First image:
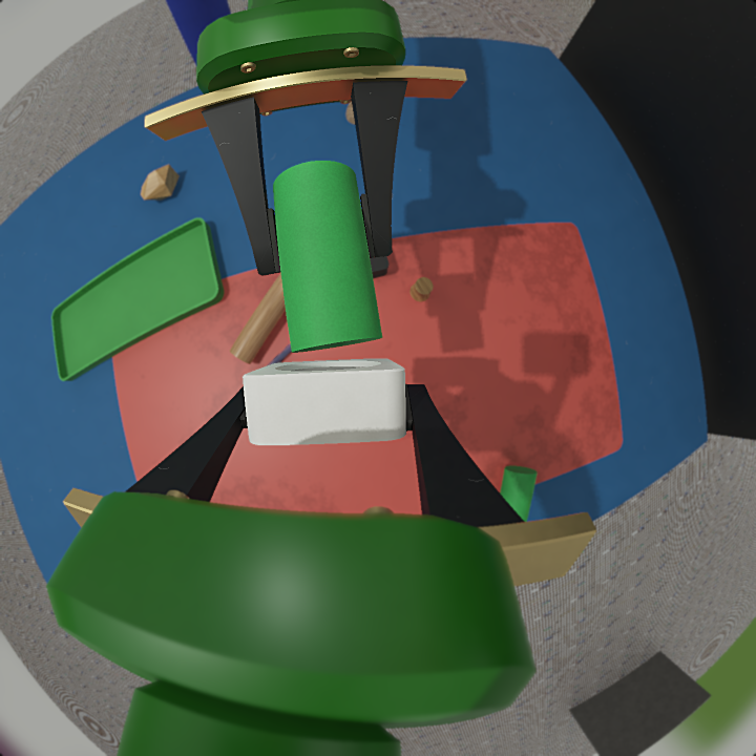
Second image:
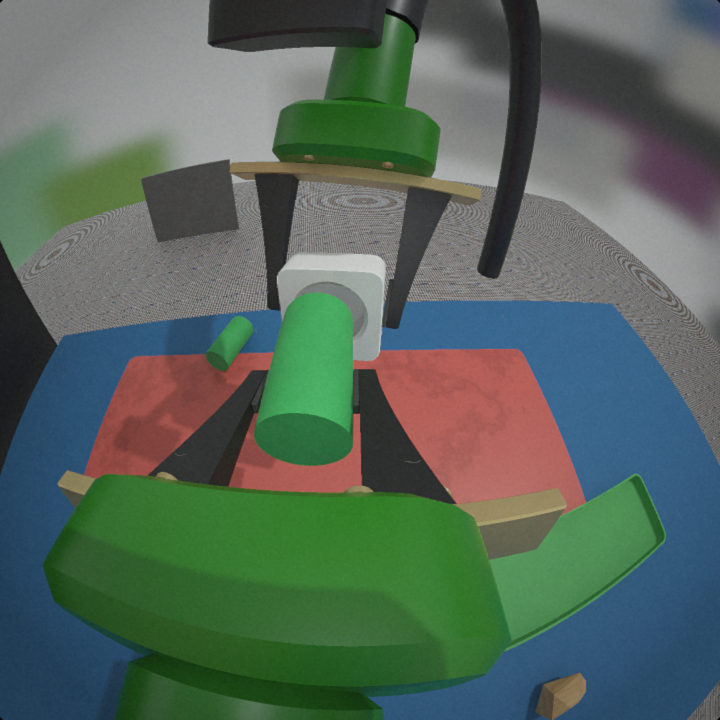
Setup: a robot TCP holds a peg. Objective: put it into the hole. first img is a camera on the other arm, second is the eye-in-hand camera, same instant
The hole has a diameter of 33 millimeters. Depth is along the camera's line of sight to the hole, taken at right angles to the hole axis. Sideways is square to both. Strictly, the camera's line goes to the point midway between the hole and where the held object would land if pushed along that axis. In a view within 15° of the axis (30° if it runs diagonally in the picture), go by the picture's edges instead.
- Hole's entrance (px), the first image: (328, 365)
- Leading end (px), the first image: (337, 345)
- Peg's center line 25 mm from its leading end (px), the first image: (326, 274)
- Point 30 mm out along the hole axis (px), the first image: (325, 279)
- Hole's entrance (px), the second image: (328, 317)
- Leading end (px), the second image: (318, 322)
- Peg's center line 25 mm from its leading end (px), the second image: (313, 360)
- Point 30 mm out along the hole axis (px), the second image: (315, 357)
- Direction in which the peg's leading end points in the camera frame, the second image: [-0.02, -0.69, 0.73]
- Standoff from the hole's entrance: 6.8 mm
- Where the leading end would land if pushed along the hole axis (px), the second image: (321, 314)
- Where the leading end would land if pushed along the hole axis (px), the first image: (338, 364)
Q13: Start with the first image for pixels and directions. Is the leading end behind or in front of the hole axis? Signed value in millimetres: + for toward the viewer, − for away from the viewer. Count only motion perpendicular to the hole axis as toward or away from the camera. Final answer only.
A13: 1.4
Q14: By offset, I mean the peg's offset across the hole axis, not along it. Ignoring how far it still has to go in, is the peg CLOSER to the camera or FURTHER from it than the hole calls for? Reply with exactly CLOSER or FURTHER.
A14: CLOSER
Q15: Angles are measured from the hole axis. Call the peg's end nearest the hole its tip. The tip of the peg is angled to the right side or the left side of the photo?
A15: It is angled to the right side.
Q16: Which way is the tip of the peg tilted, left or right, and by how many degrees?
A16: Right, 6.7 degrees
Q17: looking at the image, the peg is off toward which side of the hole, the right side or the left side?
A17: the right side
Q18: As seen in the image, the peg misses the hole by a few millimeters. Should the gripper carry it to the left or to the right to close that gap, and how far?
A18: To the left, 3.5 mm
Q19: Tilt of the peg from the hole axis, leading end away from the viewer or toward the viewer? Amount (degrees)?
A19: Toward, 4.3 deg
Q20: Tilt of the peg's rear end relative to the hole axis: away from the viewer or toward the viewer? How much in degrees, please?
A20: Away, 4.3 deg
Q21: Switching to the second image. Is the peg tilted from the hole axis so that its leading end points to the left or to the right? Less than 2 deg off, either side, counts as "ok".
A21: Left
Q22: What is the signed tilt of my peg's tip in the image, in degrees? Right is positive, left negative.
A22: -7.8°
